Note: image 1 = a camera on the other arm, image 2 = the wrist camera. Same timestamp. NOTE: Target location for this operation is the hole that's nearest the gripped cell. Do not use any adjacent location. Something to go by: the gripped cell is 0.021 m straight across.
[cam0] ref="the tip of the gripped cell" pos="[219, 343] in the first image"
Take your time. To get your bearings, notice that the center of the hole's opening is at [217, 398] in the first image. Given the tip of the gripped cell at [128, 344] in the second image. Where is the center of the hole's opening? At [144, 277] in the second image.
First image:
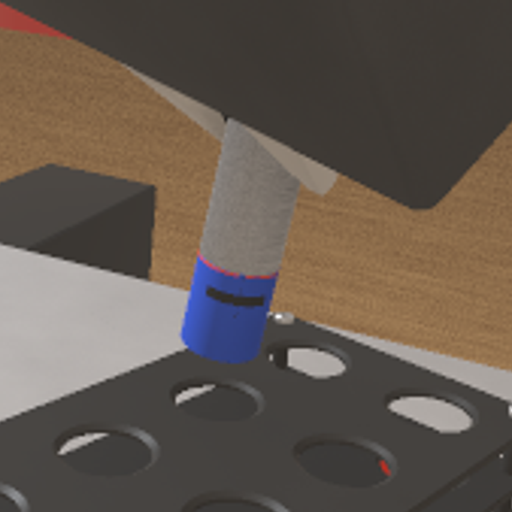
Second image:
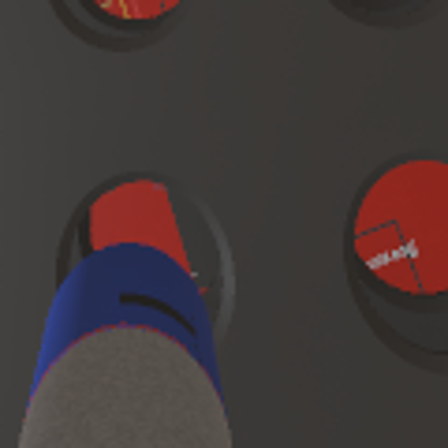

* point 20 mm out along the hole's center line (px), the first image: [223, 329]
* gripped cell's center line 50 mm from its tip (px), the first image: [261, 166]
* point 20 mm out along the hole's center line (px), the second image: [124, 350]
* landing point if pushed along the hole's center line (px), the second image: [143, 286]
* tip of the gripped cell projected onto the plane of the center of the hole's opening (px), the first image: [214, 399]

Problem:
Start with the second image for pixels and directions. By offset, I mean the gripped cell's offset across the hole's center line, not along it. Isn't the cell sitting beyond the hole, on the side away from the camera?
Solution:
Yes

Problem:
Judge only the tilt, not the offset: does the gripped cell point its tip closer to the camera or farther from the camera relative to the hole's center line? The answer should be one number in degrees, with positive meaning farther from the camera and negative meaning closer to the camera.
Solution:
5

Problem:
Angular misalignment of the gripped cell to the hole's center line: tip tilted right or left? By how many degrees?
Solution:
left, 6°

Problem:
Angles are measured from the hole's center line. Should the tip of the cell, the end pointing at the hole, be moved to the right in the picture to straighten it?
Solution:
Yes

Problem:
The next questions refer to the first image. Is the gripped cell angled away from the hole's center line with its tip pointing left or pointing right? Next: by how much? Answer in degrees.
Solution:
left, 7°

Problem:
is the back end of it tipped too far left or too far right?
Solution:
right
